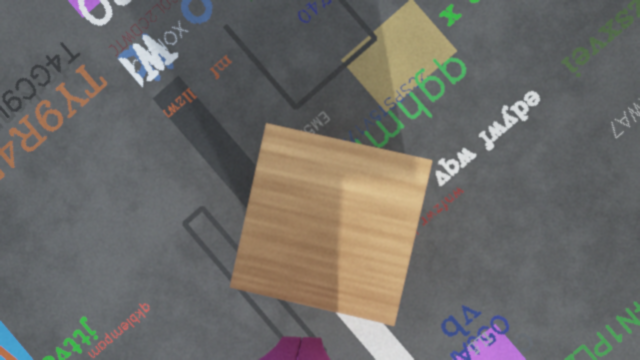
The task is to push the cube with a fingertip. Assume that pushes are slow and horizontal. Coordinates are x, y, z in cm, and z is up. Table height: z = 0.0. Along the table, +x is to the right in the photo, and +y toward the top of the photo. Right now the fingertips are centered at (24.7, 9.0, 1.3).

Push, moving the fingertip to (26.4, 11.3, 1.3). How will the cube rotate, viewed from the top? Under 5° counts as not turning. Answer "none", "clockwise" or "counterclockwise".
counterclockwise
